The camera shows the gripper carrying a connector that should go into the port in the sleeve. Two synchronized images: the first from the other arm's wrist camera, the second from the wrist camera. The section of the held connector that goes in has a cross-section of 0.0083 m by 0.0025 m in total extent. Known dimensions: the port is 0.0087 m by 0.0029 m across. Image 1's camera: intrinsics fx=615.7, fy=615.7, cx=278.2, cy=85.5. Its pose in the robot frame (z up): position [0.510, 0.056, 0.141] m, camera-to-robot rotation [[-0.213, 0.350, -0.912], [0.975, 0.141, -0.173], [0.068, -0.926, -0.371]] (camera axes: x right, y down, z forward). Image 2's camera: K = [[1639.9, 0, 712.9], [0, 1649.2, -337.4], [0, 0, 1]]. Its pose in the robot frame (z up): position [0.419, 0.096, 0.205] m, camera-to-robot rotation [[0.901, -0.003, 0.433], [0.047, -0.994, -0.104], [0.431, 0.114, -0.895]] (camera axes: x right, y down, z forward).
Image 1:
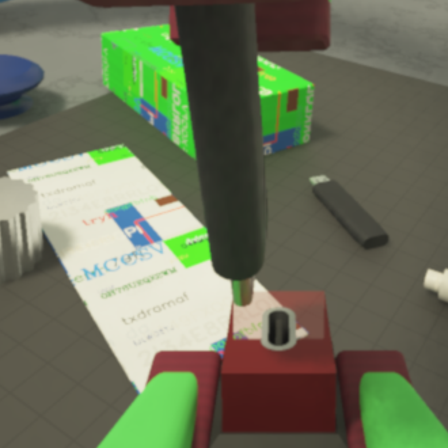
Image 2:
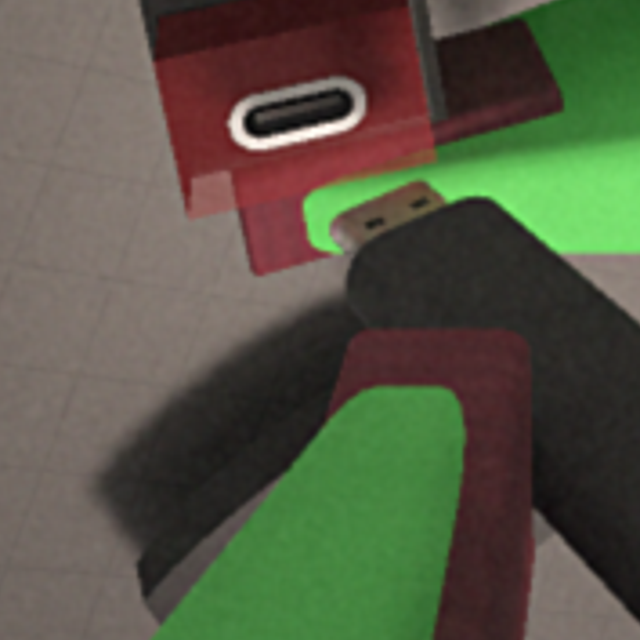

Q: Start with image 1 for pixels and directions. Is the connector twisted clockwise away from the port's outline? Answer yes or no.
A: Yes
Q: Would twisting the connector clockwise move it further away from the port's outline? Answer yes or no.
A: Yes
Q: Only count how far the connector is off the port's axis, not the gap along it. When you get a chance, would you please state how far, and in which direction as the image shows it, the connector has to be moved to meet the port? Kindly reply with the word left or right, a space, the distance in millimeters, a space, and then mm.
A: right 4 mm
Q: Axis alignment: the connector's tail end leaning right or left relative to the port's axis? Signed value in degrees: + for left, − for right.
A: 3
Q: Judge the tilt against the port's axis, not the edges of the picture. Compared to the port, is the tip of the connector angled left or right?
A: Right.
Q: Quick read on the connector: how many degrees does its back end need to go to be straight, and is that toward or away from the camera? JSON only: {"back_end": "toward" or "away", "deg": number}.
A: {"back_end": "away", "deg": 23}
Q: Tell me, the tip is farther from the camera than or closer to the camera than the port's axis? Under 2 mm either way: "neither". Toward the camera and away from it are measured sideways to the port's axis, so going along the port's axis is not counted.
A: Closer
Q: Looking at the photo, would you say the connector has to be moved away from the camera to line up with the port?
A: Yes
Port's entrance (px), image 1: (278, 327)
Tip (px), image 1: (245, 280)
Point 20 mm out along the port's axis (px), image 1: (278, 186)
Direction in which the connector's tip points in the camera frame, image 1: [0.04, 0.84, 0.54]
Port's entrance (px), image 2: (298, 113)
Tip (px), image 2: (379, 208)
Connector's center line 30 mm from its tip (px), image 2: (602, 423)
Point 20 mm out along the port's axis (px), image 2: (300, 256)
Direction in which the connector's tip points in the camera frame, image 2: [-0.61, -0.17, 0.78]
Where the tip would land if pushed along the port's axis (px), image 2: (372, 145)
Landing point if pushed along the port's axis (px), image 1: (245, 349)
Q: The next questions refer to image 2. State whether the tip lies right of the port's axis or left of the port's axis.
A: Right
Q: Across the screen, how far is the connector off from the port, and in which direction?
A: 6 mm to the right
